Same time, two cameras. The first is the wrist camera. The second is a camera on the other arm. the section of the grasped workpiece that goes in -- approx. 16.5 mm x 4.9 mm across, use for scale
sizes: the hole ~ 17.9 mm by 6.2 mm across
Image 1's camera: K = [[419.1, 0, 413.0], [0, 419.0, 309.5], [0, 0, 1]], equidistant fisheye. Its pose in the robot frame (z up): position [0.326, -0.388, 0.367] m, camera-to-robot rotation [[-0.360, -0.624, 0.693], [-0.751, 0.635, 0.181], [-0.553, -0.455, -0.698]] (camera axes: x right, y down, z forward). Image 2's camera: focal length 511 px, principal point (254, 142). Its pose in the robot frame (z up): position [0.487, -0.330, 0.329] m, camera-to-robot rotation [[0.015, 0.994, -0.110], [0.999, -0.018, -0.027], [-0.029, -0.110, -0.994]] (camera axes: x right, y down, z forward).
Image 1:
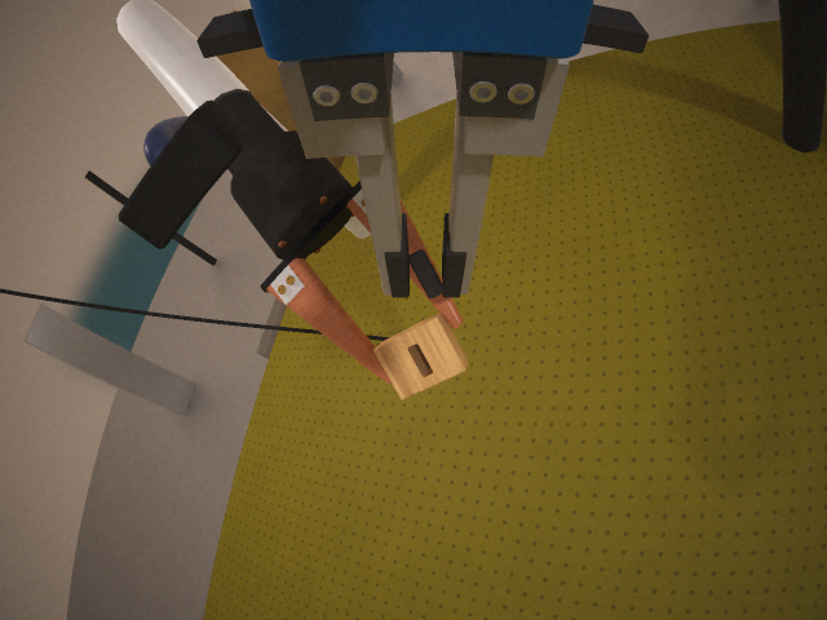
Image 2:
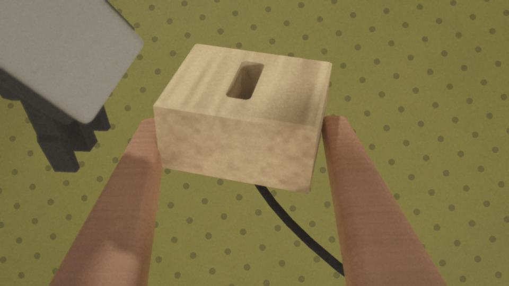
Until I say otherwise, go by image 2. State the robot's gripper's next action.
Swing the grasped workpiece's back end 9.4 deg right and 3.9 deg to the near side, pivoting on its leading end. Move the grasped workpiece 36.7 mm right and 25.5 mm to the far side. Then push it straight in.
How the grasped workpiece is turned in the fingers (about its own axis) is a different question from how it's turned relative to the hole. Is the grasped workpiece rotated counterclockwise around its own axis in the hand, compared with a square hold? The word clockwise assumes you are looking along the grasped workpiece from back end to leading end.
yes
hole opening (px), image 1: (420, 360)
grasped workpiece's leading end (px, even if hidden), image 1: (426, 274)
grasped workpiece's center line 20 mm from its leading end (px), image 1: (426, 274)
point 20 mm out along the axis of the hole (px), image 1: (413, 372)
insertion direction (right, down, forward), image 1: [0.18, -0.16, 0.97]
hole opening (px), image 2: (245, 79)
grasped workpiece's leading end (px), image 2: (83, 147)
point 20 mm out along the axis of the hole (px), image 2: (247, 3)
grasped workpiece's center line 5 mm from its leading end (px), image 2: (75, 127)
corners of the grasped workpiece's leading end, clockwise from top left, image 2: (90, 126), (111, 126), (76, 172), (53, 171)
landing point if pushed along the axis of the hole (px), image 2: (85, 156)
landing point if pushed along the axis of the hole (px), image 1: (426, 274)
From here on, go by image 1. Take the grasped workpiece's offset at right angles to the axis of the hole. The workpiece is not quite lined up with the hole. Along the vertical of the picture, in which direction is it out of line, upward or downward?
Upward
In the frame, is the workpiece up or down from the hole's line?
It's up from the line in the frame.
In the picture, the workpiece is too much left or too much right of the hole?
Too much right
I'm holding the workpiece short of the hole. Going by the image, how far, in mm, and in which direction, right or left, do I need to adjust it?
3.1 mm, left
